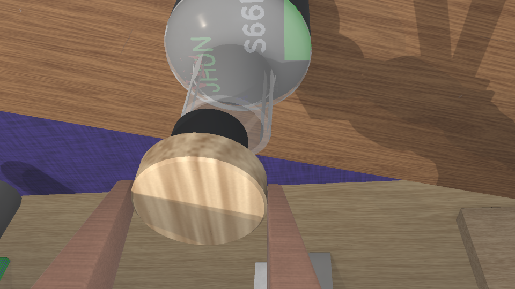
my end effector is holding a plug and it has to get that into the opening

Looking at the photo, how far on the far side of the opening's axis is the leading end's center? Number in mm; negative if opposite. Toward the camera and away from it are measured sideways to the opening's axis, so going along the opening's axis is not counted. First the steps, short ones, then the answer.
Leading end at (210, 138), opening at (225, 130)
Gap along the axis ≈ 9.7 mm
Pushed straight in, it lands at (213, 122)
Its miss has a component of 5.6 px closer to the camera
Scale that way ≈ 1.59 px/mm
Offset = 5.6 / 1.59 = 3.5 mm
=> -3.5
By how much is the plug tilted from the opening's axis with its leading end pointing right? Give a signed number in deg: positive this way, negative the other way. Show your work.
Leading end at (210, 138)
30 mm back along its center line: (201, 193)
If it were straight, that would be at (198, 199)
The difference has a component of 1.9 px right
At about 2.8 px/mm, that's 1.9 / 2.8 = 0.7 mm
Its rear end leans asin(0.7 / 30) = 1° that way, so its leading end points left
=> -1
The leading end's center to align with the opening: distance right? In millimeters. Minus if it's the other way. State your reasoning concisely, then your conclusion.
Leading end at (210, 138), opening at (225, 130)
Gap along the axis ≈ 9.7 mm
Pushed straight in, it lands at (213, 122)
Its miss has a component of 13.0 px left
Scale that way ≈ 2.3 px/mm
Offset = 13.0 / 2.3 = 5.7 mm
=> 5.7
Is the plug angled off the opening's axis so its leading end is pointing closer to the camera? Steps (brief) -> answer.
If it were straight, the plug would be seen about 48° from end-on
It's seen about 41° from end-on
Its rear end leans 48 - 41 = 7° closer to the camera, so its leading end points farther from the camera
=> No
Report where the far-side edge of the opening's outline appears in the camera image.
(220, 154)
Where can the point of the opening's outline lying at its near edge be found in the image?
(230, 102)
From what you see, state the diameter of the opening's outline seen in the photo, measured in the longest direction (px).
77 px
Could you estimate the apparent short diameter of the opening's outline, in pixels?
53 px
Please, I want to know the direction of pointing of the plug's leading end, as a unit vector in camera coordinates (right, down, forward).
[0.02, -0.66, 0.75]
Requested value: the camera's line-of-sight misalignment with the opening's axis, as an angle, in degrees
46°
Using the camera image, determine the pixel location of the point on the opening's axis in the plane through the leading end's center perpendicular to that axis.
(222, 146)
